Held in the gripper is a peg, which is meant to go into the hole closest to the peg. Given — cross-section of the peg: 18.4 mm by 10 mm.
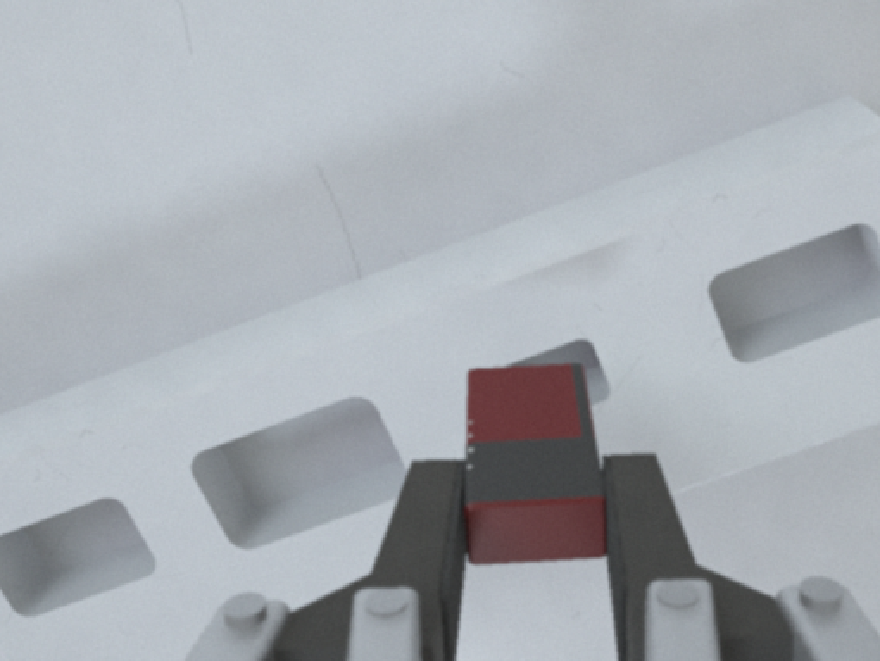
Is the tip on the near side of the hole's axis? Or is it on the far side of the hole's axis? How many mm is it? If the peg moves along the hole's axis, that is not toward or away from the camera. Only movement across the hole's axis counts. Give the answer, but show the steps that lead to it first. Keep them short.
Tip at [526, 391], hole at [545, 386]
Gap along the axis ≈ 16.0 mm
Pushed straight in, it lands at [526, 350]
Its miss has a component of 37.1 px to the near side
Scale that way ≈ 5.31 px/mm
Offset = 37.1 / 5.31 = 7.0 mm
Answer: 7.0 mm to the near side

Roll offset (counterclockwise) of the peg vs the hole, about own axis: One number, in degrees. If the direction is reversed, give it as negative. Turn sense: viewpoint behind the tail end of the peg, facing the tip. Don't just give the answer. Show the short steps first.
Across its tip, its midline runs from [471, 394] to [580, 388]
Matched to the hole, that would run from [475, 409] to [577, 373]
So it's rolled about 19° clockwise
Answer: -19

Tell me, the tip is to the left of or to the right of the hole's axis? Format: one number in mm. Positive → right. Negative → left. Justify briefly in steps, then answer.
Tip at [526, 391], hole at [545, 386]
Gap along the axis ≈ 16.0 mm
Pushed straight in, it lands at [526, 350]
Its miss has a component of 18.2 px left
Scale that way ≈ 5.81 px/mm
Offset = 18.2 / 5.81 = 3.1 mm
Answer: -3.1

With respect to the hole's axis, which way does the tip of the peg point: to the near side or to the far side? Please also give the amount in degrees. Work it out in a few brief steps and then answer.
Tip at [526, 391]
30 mm back along its center line: [535, 507]
If it were straight, that would be at [527, 490]
The difference has a component of 17.8 px to the far side
At about 6.58 px/mm, that's 17.8 / 6.58 = 2.7 mm
Its tail end leans asin(2.7 / 30) = 5° that way, so its tip points to the near side
Answer: 5° to the near side
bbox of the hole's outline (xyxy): [475, 335, 614, 437]
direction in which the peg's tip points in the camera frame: [-0.05, -0.40, 0.91]
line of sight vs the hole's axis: 26°
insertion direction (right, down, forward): [-0.01, -0.32, 0.95]
